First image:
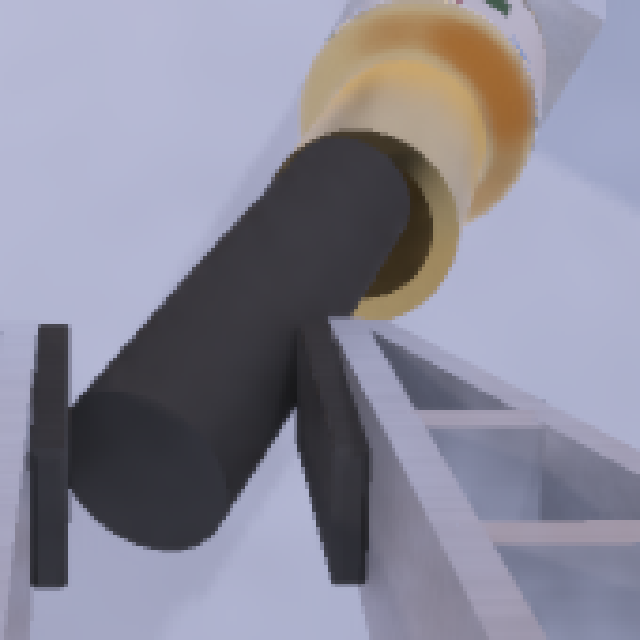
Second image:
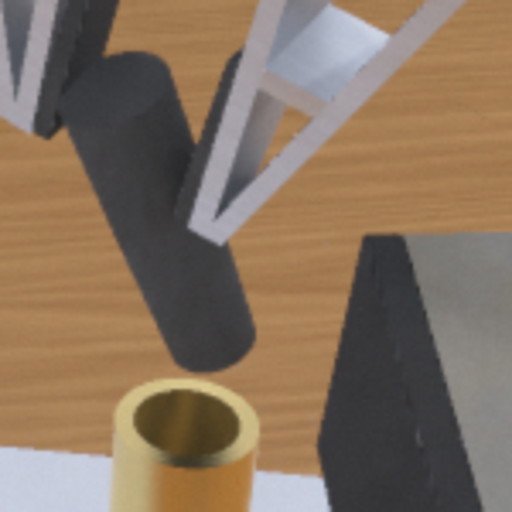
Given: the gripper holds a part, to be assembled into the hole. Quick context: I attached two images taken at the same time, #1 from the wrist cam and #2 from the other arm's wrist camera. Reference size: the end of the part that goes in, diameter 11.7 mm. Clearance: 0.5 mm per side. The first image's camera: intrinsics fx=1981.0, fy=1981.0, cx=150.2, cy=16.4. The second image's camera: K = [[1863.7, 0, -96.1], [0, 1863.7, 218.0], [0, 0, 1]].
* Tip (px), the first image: (349, 194)
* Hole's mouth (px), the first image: (359, 226)
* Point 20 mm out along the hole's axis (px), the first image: (327, 287)
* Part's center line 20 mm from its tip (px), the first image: (252, 323)
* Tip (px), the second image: (212, 340)
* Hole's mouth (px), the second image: (186, 422)
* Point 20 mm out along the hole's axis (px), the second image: (199, 281)
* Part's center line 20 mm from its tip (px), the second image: (164, 217)
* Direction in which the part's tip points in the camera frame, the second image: [0.37, 0.72, 0.59]
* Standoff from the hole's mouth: 9.0 mm
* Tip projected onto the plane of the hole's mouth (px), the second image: (207, 401)
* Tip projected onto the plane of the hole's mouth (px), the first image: (362, 171)
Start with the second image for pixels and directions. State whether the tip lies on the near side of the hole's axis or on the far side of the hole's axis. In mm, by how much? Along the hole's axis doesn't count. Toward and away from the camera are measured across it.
4.3 mm to the far side
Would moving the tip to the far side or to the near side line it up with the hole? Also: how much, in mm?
4.3 mm to the near side
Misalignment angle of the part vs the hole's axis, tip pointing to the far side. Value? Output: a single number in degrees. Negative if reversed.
10
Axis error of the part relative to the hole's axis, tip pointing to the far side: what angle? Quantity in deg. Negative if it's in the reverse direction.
10
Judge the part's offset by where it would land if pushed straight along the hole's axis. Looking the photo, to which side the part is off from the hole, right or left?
Right
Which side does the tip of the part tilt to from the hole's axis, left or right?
Right
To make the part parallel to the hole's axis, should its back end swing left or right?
Right
